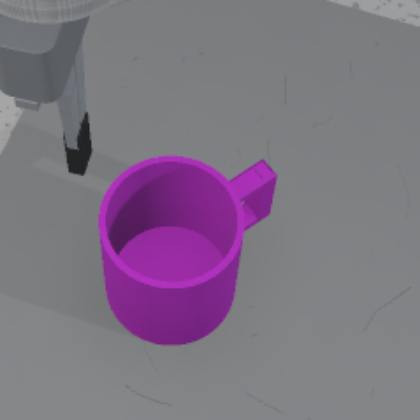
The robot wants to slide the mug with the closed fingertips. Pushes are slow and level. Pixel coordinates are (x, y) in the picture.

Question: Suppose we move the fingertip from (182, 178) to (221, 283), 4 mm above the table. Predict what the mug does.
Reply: It slides, and turns clockwise by about 40° (seen from above).

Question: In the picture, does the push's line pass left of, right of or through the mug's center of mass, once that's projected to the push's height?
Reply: Right of it

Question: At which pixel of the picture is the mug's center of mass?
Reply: (180, 251)
